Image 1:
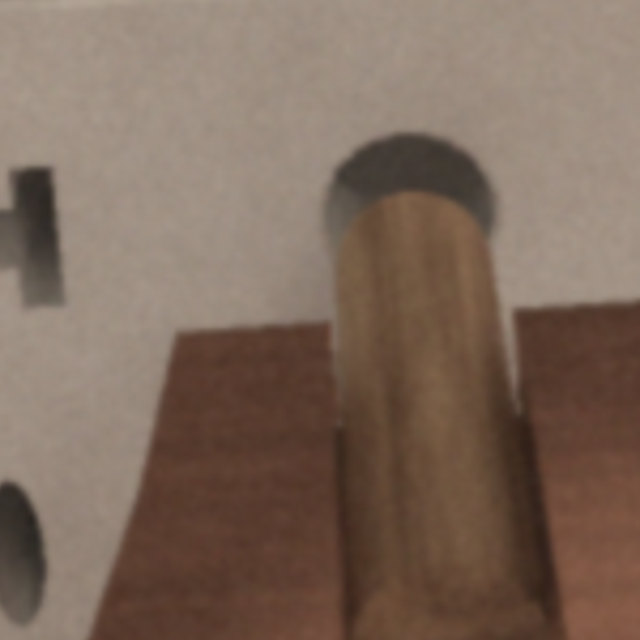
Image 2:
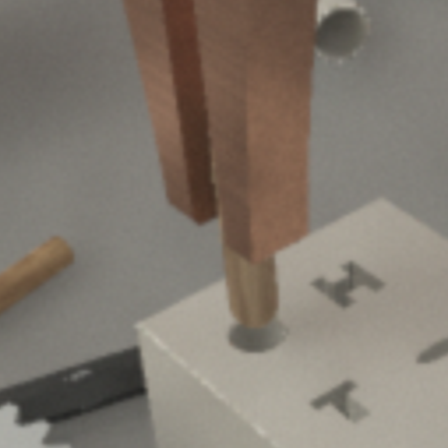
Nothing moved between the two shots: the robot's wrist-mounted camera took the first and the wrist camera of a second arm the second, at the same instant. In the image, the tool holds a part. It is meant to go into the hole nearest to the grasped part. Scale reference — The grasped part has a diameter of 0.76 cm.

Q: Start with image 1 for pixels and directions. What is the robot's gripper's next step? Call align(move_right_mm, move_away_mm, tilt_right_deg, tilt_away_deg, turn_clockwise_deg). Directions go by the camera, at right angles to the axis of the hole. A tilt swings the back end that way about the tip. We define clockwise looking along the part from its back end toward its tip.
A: align(0.0, 0.0, 0, 0, 0)
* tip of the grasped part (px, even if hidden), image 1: [411, 237]
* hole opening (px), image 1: [409, 216]
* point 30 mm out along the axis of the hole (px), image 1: [441, 552]
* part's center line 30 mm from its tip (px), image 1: [444, 584]
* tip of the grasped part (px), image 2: [255, 321]
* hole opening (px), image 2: [257, 333]
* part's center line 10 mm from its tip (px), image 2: [250, 269]
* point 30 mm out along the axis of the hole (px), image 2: [240, 168]
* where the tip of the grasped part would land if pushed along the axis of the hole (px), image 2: [257, 333]
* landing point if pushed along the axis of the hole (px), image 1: [409, 216]
